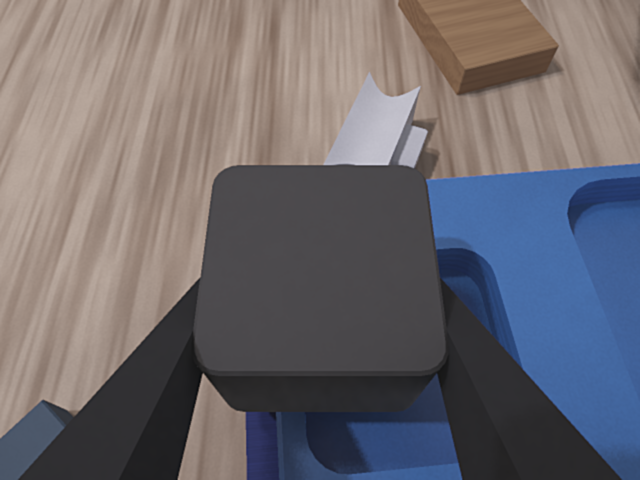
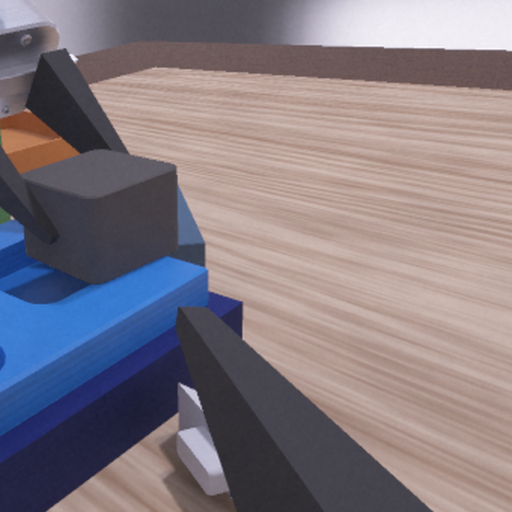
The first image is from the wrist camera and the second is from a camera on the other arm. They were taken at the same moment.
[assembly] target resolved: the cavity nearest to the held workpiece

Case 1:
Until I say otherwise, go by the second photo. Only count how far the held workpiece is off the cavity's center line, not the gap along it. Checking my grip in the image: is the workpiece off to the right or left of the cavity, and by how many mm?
Right, 22 mm
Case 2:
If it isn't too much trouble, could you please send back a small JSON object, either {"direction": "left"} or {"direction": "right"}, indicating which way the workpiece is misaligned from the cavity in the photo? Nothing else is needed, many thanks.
{"direction": "right"}
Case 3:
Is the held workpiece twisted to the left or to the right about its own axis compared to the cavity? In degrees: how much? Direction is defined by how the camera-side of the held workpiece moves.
left, 5°
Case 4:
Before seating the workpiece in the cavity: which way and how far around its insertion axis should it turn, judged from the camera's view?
counterclockwise 5°
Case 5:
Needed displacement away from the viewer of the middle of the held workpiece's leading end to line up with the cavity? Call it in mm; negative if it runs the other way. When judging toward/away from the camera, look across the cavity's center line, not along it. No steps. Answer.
-8
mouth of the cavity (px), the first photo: (408, 348)
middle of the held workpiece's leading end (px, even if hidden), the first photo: (320, 318)
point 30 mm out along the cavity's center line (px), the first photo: (431, 301)
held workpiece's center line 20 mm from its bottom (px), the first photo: (320, 286)
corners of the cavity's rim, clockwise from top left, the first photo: (292, 261), (486, 245), (548, 453), (309, 478)
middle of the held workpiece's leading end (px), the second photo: (100, 251)
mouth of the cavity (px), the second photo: (46, 263)
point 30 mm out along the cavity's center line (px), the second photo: (39, 193)
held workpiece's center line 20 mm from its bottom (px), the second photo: (97, 205)
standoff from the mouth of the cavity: 0 mm
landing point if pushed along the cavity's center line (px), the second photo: (100, 251)
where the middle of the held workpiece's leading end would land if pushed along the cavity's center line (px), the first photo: (320, 318)
